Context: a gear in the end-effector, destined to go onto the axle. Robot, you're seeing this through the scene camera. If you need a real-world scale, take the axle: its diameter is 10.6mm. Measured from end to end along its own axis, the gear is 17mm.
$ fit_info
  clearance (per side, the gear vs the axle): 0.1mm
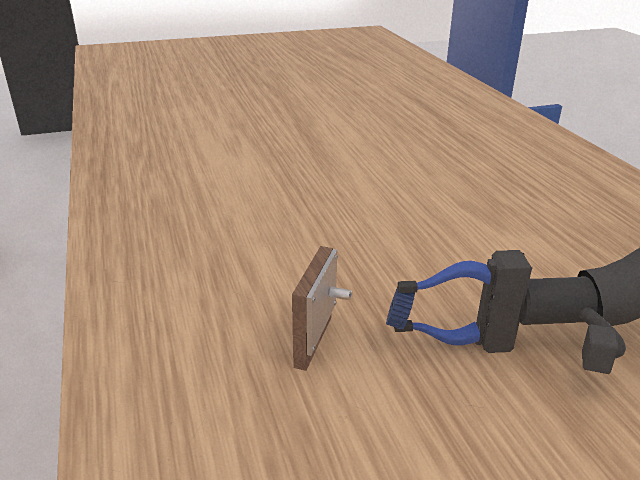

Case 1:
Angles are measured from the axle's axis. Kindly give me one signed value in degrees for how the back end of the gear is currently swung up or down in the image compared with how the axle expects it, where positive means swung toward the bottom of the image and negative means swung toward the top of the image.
+7°
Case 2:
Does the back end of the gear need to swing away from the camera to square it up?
No
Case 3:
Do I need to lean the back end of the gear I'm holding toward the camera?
Yes.
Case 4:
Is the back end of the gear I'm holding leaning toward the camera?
No.
